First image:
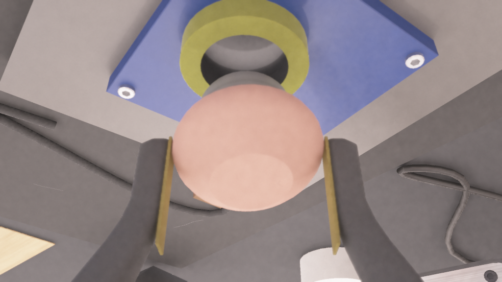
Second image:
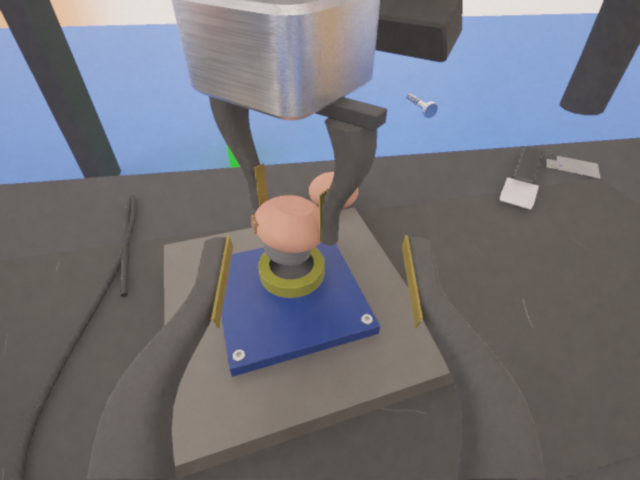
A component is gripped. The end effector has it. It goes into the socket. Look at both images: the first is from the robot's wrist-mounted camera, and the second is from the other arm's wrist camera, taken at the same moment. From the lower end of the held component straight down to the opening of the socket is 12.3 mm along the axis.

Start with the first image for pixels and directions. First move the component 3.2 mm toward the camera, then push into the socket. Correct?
Not yet. Swing the component's tail end 4 deg left and 11 deg away from the camera, pivoting on its leading end. Then make that move, and push it straight in.
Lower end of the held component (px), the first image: (244, 106)
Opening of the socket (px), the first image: (244, 68)
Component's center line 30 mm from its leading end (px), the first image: (251, 182)
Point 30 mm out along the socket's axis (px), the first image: (243, 149)
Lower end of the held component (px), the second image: (287, 250)
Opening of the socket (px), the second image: (291, 262)
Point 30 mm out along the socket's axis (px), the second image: (289, 223)
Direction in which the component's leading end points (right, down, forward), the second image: [-0.17, 0.80, 0.57]
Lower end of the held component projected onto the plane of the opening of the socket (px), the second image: (288, 265)
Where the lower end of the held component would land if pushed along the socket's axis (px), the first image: (244, 76)
